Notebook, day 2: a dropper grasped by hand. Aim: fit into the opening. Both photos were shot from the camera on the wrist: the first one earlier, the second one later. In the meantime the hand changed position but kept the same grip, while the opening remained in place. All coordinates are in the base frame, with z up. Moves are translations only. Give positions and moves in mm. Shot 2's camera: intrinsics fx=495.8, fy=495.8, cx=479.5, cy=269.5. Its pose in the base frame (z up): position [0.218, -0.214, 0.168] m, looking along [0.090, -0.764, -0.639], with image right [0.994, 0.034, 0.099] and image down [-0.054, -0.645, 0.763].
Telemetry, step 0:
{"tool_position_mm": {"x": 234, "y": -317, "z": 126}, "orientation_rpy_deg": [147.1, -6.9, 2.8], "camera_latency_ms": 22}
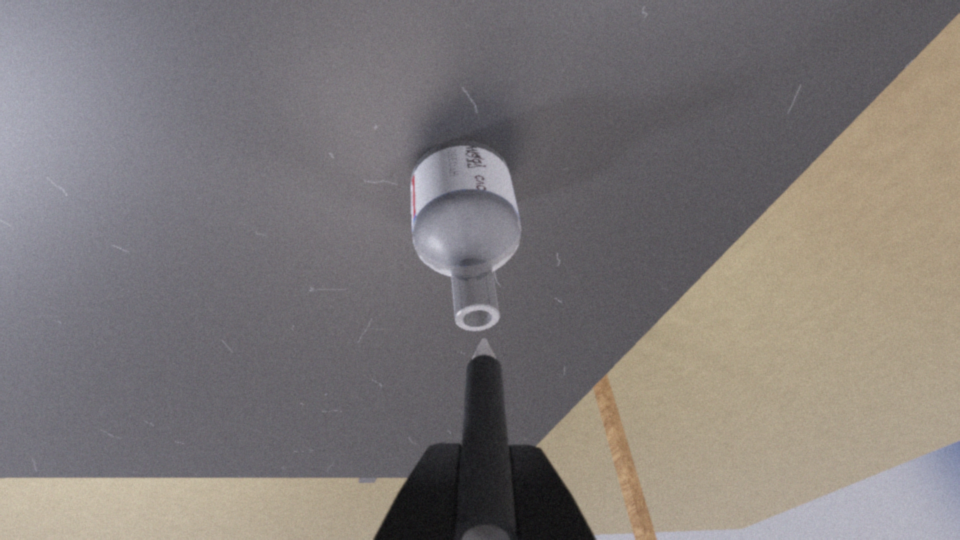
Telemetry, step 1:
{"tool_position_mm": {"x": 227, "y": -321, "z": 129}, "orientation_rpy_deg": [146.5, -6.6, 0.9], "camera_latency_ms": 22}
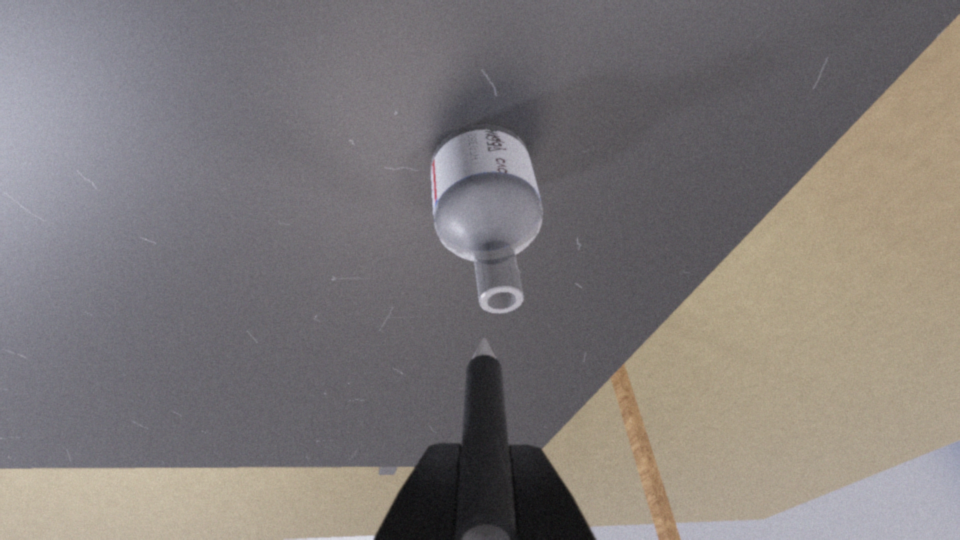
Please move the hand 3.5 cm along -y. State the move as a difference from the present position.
{"x": 0, "y": -35, "z": 0}
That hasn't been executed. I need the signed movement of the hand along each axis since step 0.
{"x": -7, "y": -4, "z": 3}
